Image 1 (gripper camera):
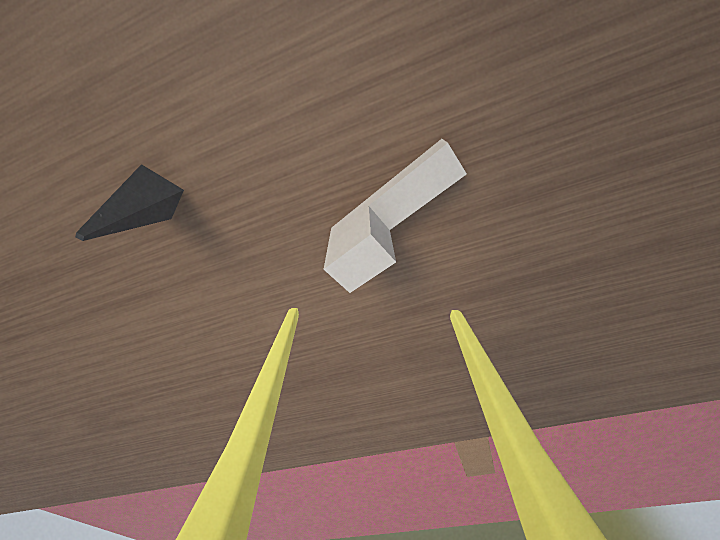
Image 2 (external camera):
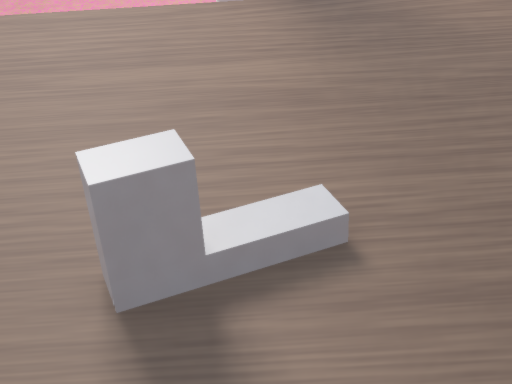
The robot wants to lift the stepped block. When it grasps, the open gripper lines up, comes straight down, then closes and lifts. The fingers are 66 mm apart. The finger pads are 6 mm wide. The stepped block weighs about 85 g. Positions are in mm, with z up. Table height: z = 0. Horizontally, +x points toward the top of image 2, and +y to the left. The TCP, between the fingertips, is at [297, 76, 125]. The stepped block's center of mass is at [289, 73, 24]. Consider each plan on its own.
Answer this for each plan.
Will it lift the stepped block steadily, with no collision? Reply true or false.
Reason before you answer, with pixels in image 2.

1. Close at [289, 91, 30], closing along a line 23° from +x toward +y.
Open fingertips: [120, 177] and [162, 260]
Their height above the table: 30 mm
Way in: clear.
The fingers overlap it by 33 mm from their tips.
Width at the pads: 26 mm
Once gripped, the pads press on it about 5° from head-on.
Weight: about 85 g
Center of mass: [184, 224], 17 mm horizontally from the middle of where it's gripped
The pads can hold that.
Answer: true

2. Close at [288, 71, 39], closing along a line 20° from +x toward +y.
Open fingertips: [165, 157] and [208, 240]
Their height above the table: 39 mm
Way in: clear.
The fingers overlap it by 23 mm from their tips.
Width at the pads: 26 mm
Once gripped, the pads press on it head-on.
Weight: about 85 g
Center of mass: [184, 224], 3 mm horizontally from the middle of where it's gripped
The pads can hold that.
Answer: true

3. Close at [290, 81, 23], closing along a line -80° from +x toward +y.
Open fingertips: [85, 236] and [241, 214]
Their height above the table: 23 mm
Way in: clear.
The fingers overlap it by 39 mm from their tips.
Width at the pads: 42 mm
Once gripped, the pads press on it about 5° from head-on.
Weight: about 85 g
Center of mass: [184, 224], 18 mm horizontally from the middle of where it's gripped
The pads can hold that.
Answer: true

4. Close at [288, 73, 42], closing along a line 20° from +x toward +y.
Open fingertips: [160, 153] and [202, 235]
Their height above the table: 42 mm
Way in: clear.
The fingers overlap it by 21 mm from their tips.
Width at the pads: 26 mm
Once gripped, the pads press on it head-on.
Weight: about 85 g
Center of mass: [184, 224], 1 mm horizontally from the middle of where it's gripped
The pads can hold that.
Answer: true

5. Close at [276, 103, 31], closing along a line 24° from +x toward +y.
Open fingertips: [86, 193] and [126, 282]
Their height above the table: 31 mm
Way in: clear.
The fingers overlap it by 32 mm from their tips.
Width at the pads: 26 mm
Once gripped, the pads press on it head-on.
Weight: about 85 g
Center of mass: [184, 224], 33 mm horizontally from the middle of where it's gripped
The pads can hold that.
Answer: true
